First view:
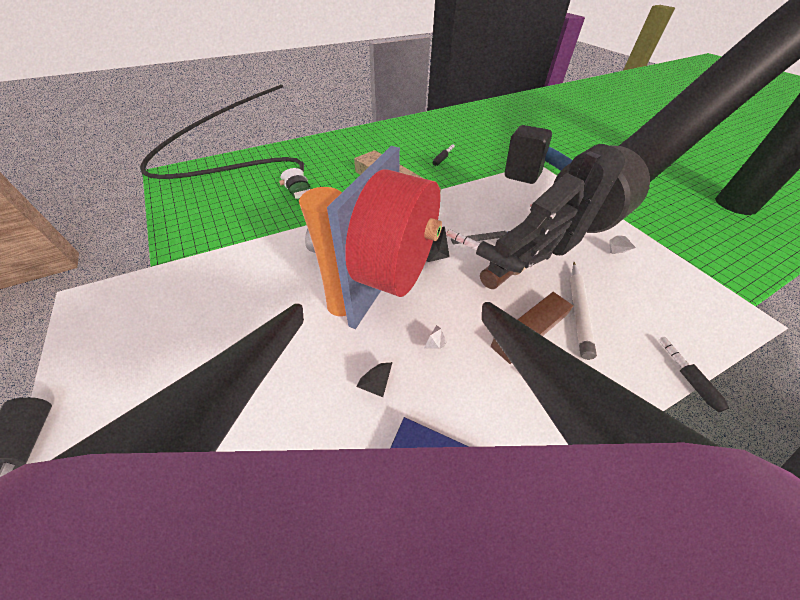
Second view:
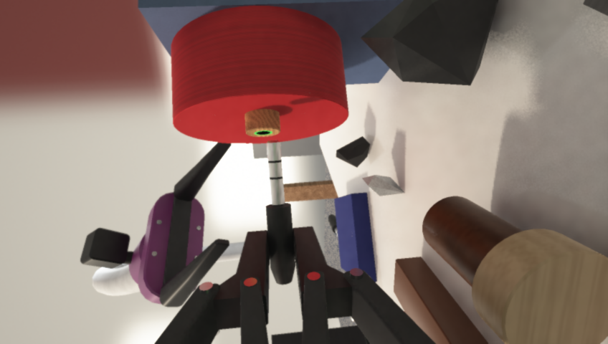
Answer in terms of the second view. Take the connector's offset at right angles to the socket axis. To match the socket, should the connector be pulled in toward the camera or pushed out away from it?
Pushed out

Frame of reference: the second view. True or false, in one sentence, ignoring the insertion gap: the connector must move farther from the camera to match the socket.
True, it must move farther from the camera.

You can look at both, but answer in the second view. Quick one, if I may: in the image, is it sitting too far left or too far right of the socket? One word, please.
right

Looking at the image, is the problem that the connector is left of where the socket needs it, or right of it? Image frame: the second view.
It's right of it.

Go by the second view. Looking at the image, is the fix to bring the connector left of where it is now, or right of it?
The fix is to bring it left.

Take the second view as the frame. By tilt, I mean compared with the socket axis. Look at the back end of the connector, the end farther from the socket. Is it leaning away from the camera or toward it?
Away

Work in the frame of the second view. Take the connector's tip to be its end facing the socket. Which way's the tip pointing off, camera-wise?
Toward the camera.
